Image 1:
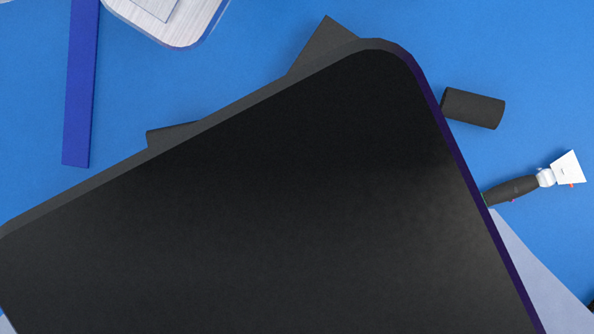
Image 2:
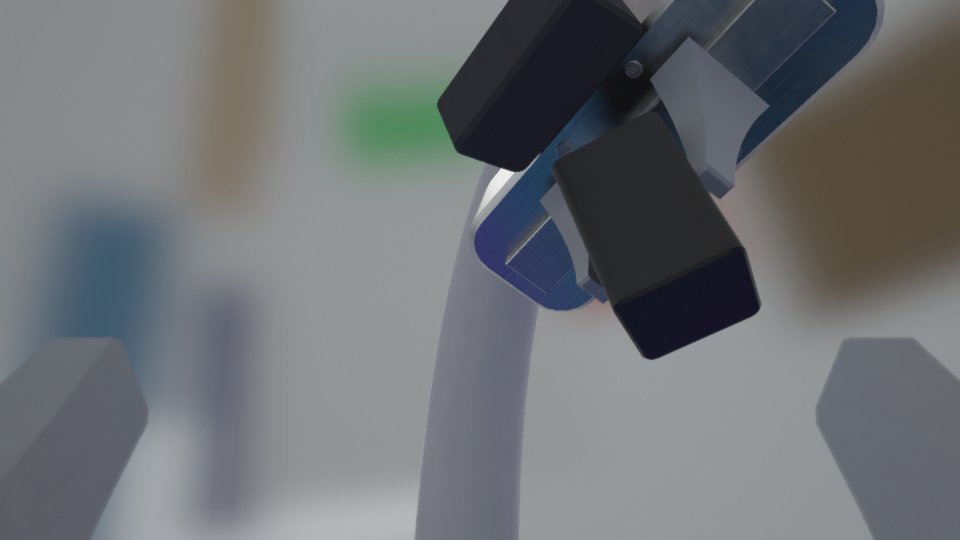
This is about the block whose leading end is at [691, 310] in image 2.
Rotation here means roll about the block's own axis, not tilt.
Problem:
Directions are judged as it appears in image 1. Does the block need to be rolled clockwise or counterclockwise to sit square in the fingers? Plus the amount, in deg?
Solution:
clockwise, 27 degrees
